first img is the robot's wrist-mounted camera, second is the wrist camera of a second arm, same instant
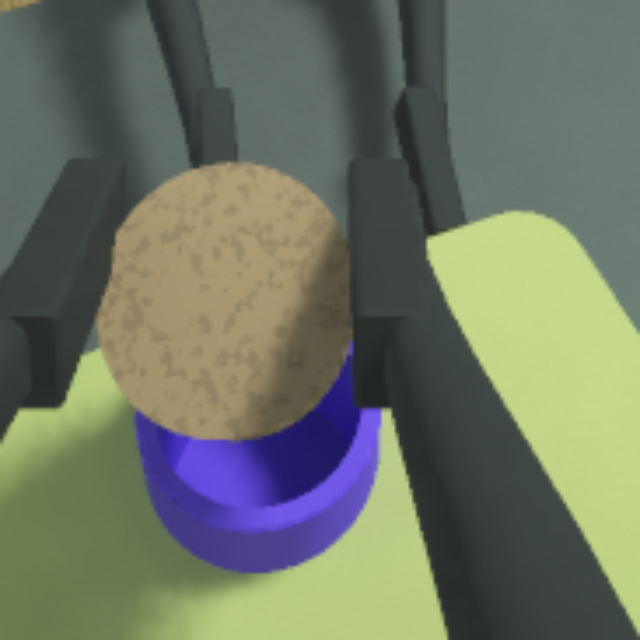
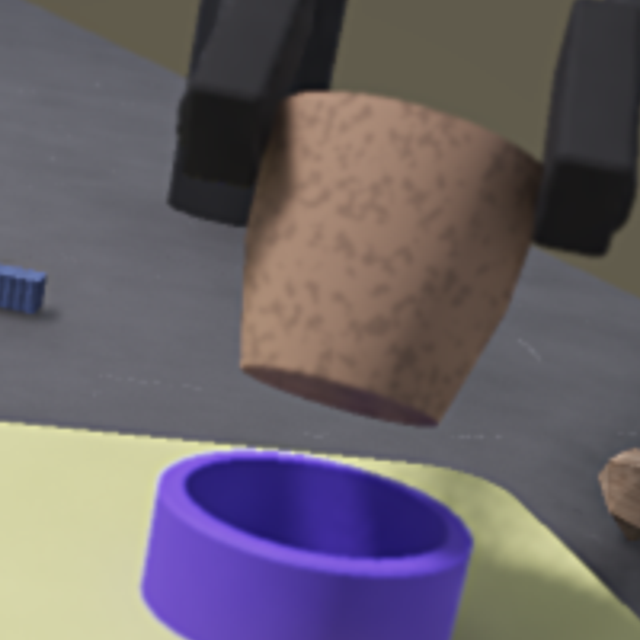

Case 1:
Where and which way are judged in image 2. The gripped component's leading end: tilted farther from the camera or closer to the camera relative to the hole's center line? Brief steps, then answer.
If it were straight, the gripped component would be seen about 75° from end-on
It's seen about 98° from end-on
Its tail end leans 98 - 75 = 23° farther from the camera, so its leading end points closer to the camera
=> closer
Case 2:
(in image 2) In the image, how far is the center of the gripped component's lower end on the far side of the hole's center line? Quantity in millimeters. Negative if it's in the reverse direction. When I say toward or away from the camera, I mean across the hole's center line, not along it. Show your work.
Image 2: leading end at (339, 396), hole at (316, 505)
Image 1: leading end at (255, 330), hole at (258, 398)
Let g be the gap along the axis, d the offset away from image 2's camera, and s the offset to the right in image 2
s ≈ 0.0 mm
In image 2 it looks 11.3 mm out along the axis: 0.94 g + 0.33 d = 11.3
In image 1 it looks 8.1 mm out along the axis: 0.48 g - 0.87 d + 0.09 s = 8.1
Solving: g = 12.8 mm, d = -2.2 mm
=> -2.2
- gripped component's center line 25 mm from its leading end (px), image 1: (226, 294)
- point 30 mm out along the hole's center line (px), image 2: (374, 225)
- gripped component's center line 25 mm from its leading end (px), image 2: (408, 163)
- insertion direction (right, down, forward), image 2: [-0.17, 0.92, 0.34]
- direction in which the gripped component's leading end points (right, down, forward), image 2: [-0.29, 0.96, -0.04]
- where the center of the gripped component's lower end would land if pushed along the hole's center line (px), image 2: (314, 512)
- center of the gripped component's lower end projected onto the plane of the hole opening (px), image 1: (259, 381)
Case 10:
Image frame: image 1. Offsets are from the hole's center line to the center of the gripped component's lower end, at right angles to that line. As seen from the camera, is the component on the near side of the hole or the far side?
far
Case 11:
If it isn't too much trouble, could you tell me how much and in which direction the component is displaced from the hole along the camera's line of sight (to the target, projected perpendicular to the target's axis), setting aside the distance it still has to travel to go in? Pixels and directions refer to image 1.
2.3 mm away from the camera
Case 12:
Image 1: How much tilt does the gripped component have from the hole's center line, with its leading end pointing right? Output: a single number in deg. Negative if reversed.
+7
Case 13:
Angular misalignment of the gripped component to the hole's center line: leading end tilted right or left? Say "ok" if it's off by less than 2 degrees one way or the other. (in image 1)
right
